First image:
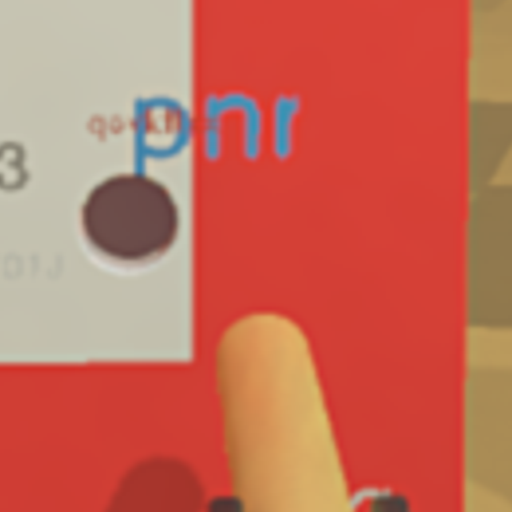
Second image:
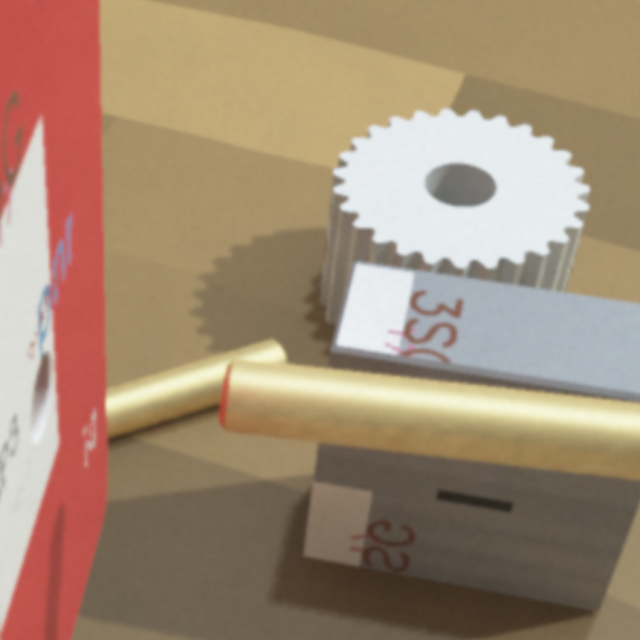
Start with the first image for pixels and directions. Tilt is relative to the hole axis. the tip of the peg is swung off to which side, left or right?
left
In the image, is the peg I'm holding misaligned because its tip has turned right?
No
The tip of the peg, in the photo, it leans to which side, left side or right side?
left
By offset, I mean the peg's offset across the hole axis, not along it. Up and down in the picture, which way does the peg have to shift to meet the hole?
Up
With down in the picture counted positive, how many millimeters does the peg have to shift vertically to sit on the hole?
-7.0 mm
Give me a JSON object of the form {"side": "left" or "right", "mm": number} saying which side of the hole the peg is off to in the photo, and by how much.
{"side": "right", "mm": 10.2}
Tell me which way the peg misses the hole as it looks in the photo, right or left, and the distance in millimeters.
Right, 10.2 millimeters
